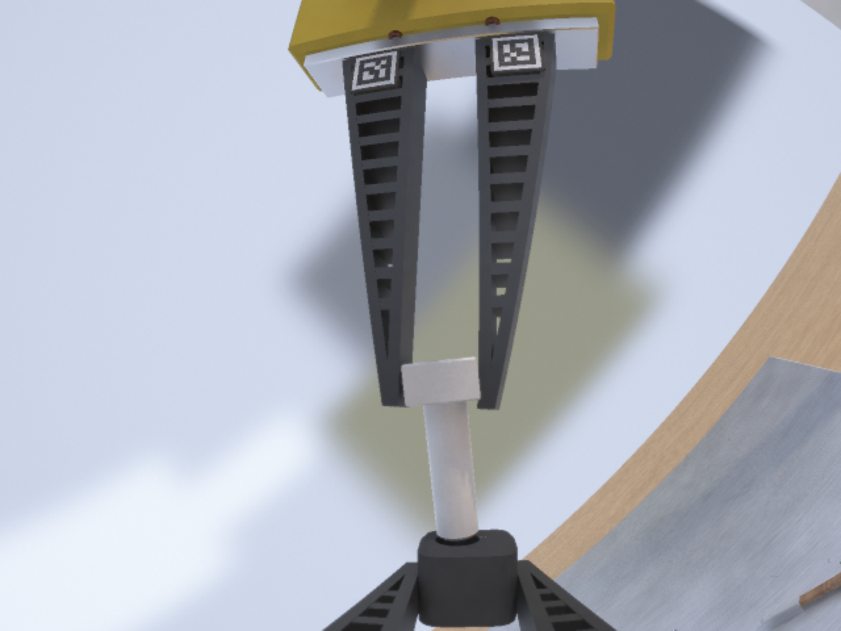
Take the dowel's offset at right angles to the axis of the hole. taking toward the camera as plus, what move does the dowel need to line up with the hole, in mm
+3 mm
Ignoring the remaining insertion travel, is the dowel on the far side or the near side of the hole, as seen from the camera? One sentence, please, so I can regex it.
It is on the far side.
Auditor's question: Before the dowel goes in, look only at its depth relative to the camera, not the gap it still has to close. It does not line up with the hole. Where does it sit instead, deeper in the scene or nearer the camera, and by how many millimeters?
Deeper in the scene, 3 mm
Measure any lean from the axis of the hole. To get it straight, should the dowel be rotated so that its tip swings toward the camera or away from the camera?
Toward the camera
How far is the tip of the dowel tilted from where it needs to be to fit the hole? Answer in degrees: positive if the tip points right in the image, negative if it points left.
+5°
